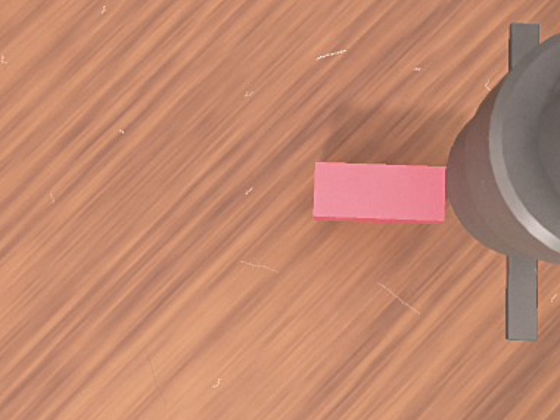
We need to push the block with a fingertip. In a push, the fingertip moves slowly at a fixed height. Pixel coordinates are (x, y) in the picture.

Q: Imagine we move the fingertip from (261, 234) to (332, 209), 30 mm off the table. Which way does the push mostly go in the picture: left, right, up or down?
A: right

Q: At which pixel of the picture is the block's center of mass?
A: (377, 194)

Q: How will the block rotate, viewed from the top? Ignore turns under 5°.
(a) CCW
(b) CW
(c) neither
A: c
